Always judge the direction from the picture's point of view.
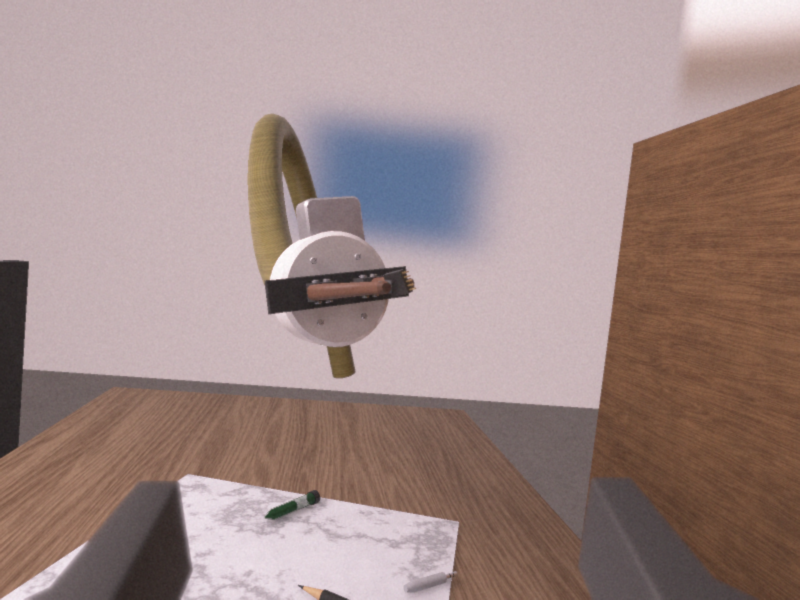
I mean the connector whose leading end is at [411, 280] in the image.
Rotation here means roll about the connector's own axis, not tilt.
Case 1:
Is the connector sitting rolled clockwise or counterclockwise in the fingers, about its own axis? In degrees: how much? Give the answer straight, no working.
18° counterclockwise
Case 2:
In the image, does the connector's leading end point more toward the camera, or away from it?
toward
